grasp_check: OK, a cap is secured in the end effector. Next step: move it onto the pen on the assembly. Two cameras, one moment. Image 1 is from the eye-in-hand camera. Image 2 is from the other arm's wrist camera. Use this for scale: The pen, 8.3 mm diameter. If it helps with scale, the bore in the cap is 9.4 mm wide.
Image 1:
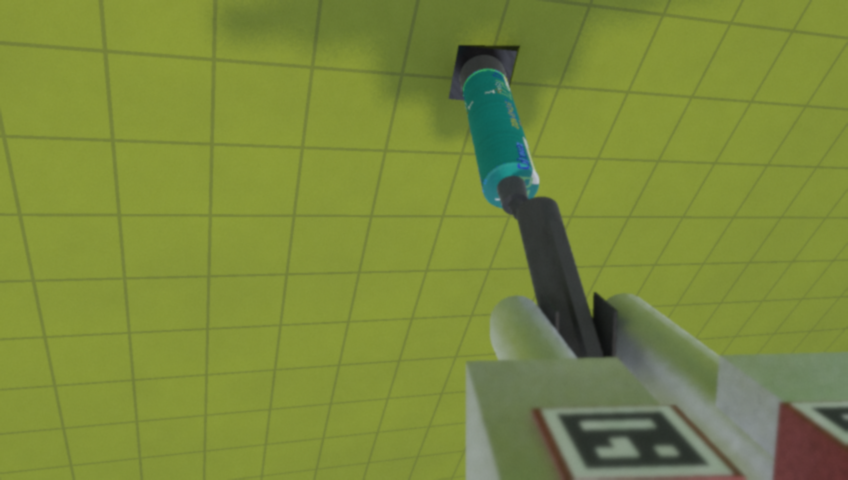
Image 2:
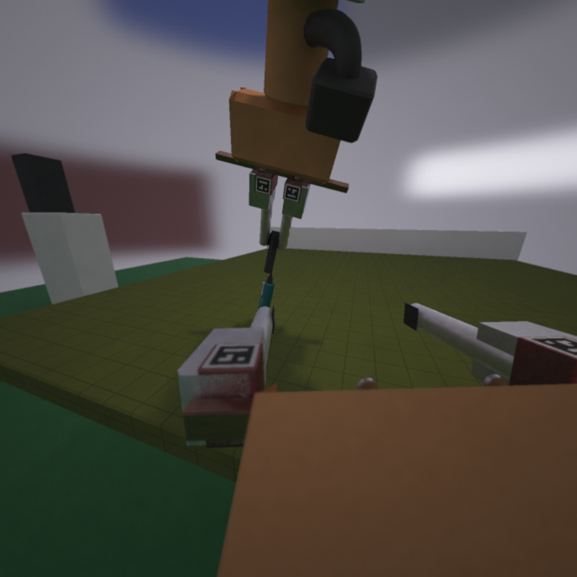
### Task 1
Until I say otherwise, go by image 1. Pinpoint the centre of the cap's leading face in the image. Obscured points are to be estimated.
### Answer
(537, 211)

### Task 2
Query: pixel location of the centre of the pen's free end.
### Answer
(518, 216)

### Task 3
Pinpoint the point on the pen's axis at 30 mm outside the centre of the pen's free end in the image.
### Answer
(539, 294)

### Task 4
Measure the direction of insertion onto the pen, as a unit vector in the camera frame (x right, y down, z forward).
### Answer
[-0.04, -0.65, 0.76]

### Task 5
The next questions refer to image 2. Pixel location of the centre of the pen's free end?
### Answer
(271, 273)

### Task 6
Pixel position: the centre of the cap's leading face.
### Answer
(267, 272)

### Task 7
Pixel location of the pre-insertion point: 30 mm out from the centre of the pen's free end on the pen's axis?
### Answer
(275, 252)

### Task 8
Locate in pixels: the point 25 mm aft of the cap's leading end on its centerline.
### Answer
(271, 254)

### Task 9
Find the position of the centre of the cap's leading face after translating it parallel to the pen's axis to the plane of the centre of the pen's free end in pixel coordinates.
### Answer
(267, 273)

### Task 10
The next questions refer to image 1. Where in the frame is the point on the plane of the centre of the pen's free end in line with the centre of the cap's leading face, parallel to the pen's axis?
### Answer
(536, 207)

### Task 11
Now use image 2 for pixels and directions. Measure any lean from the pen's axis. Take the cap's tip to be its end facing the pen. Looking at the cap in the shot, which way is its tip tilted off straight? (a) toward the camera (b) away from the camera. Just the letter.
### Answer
a

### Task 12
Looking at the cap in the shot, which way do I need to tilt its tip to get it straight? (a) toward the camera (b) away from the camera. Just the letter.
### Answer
b

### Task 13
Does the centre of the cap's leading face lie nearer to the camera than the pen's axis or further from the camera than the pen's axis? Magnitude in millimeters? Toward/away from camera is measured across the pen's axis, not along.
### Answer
2 mm nearer

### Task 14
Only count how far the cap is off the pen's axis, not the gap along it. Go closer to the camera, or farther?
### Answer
Farther.

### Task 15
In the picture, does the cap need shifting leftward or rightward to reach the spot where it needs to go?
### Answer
It needs shifting rightward.

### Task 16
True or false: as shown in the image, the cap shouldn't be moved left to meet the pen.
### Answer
True

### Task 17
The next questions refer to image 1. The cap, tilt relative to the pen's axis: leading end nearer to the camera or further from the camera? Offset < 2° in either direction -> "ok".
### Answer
nearer

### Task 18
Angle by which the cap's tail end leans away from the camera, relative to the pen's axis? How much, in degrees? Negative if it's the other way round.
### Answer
7
